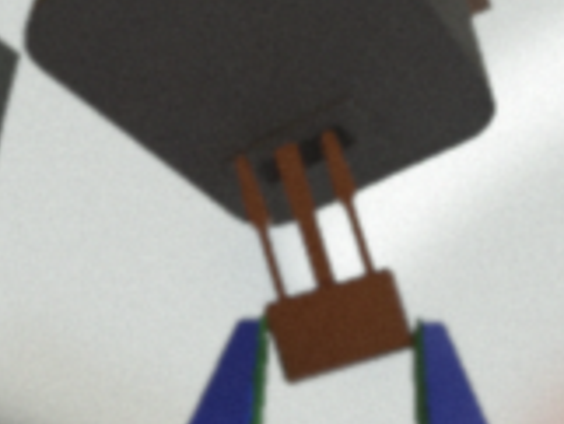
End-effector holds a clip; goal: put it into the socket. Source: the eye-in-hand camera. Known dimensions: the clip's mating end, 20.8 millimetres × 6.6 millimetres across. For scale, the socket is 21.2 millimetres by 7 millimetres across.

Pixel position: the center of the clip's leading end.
x=285, y=149

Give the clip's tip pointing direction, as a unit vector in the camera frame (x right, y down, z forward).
[-0.29, -0.96, 0.03]

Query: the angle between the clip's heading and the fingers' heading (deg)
40.5 deg

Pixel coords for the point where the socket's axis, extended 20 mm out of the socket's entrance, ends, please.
x=308, y=236

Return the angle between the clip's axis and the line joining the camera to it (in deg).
73.9 deg

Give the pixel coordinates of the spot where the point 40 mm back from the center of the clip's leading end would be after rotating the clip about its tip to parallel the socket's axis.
x=293, y=332

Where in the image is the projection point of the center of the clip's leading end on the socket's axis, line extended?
x=304, y=168

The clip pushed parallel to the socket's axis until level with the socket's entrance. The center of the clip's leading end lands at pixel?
x=284, y=136

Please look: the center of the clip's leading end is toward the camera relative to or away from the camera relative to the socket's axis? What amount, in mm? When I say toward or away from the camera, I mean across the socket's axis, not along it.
toward, 6 mm

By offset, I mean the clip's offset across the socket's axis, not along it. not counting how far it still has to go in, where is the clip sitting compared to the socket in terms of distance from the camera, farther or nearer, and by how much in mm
nearer, 6 mm

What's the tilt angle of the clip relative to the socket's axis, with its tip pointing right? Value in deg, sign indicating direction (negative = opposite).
-13.5

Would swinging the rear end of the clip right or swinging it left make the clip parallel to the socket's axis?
left

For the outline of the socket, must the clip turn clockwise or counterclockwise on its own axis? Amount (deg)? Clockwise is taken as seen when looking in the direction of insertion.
counterclockwise, 28.2 deg

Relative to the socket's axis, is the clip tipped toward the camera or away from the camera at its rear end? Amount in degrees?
away, 27.3 deg

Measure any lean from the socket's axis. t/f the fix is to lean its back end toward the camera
true
